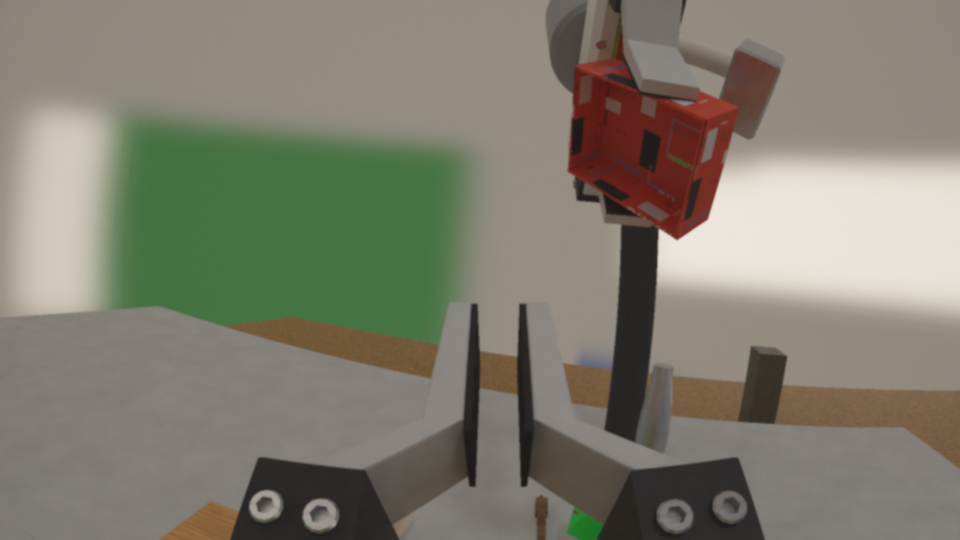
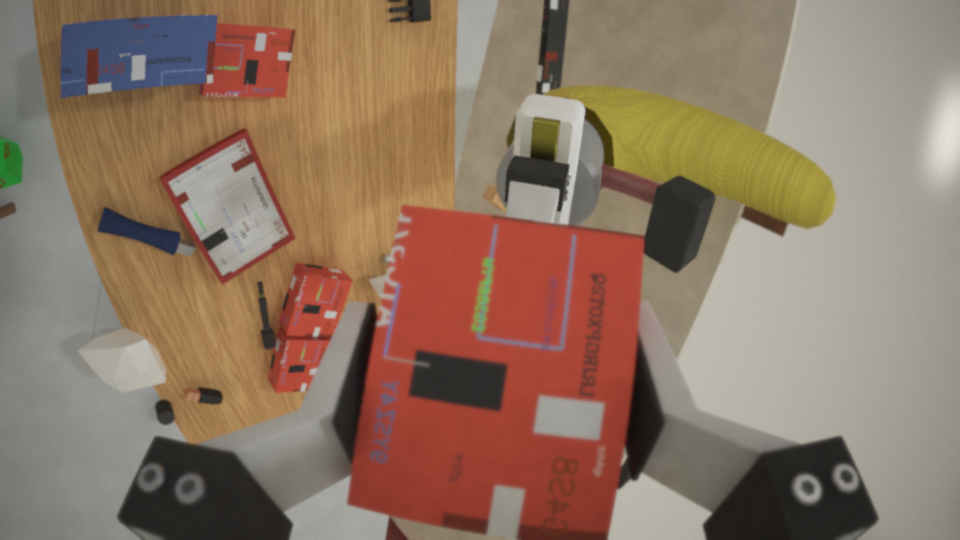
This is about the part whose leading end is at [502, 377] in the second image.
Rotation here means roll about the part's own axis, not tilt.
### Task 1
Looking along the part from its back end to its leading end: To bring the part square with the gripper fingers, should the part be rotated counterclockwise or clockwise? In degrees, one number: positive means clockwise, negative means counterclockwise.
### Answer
-8.6

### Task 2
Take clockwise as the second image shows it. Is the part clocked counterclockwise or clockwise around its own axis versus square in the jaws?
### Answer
clockwise

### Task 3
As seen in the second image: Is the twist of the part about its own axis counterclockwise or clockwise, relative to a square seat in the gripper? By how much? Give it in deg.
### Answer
clockwise, 8.6°
